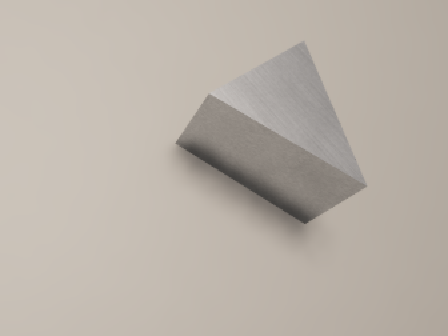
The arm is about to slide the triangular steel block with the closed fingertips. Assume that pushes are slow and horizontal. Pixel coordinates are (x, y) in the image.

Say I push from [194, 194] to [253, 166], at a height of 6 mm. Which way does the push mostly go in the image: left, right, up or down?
right

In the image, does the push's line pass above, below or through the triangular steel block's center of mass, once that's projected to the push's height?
Below it

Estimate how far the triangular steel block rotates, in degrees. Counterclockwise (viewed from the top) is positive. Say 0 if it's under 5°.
28
